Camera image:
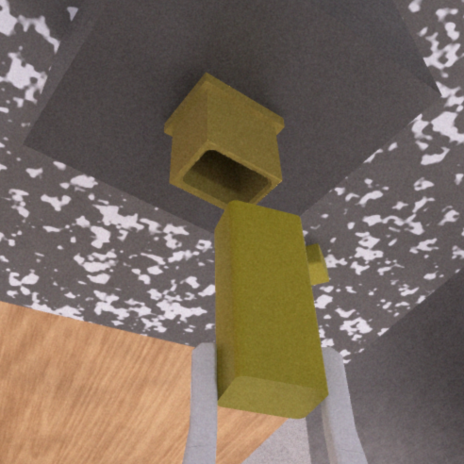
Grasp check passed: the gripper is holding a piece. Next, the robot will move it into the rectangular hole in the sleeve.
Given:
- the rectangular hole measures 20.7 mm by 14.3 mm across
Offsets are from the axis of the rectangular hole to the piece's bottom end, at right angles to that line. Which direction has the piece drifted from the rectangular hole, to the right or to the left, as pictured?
It has drifted to the right.

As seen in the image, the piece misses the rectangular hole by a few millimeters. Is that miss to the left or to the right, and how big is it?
To the right, 7.8 mm

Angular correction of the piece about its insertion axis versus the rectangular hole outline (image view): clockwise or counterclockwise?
clockwise

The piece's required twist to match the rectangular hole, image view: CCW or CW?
CW

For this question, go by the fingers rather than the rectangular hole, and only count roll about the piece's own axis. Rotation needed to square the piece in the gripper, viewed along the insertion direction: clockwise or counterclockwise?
Counterclockwise

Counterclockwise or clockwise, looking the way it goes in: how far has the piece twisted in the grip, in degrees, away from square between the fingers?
clockwise, 16 degrees

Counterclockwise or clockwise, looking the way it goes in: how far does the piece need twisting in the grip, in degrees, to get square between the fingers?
counterclockwise, 16 degrees

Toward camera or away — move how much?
7.0 mm toward the camera.

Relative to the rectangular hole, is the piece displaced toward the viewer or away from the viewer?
Away from the viewer
